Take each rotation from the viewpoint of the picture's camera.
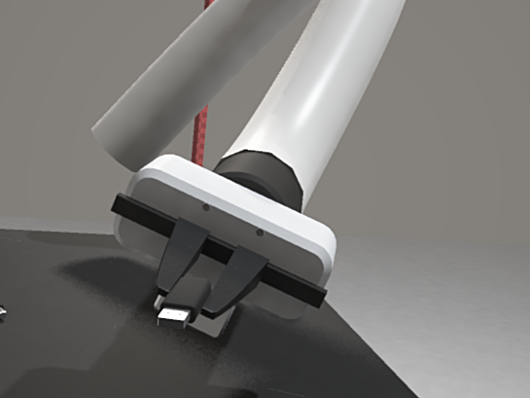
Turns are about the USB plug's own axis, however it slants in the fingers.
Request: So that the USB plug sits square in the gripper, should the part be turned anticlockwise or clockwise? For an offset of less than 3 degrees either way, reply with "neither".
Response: clockwise
